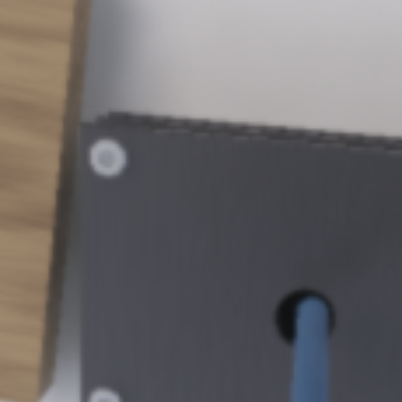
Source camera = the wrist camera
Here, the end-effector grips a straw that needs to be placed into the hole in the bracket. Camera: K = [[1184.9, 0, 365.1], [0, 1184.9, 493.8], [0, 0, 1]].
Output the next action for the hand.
Move the straw 4.0 mm down in the image. Then guide it straight in.

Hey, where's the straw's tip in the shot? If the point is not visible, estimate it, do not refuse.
(312, 312)

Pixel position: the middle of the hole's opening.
(305, 319)

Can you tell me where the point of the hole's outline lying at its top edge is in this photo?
(304, 288)

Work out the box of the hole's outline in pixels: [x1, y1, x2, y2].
[274, 288, 336, 349]

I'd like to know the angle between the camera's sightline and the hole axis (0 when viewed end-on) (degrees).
13.5

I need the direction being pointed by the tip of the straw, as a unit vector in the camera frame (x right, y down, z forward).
[-0.04, -0.36, 0.93]

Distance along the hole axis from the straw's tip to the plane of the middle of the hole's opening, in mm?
Unclear from nearly end-on: probably 0 to 24 mm. A side view would settle it.

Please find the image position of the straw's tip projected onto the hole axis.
(304, 334)

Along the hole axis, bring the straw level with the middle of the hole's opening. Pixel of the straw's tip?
(313, 298)

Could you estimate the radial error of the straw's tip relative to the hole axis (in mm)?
4.3
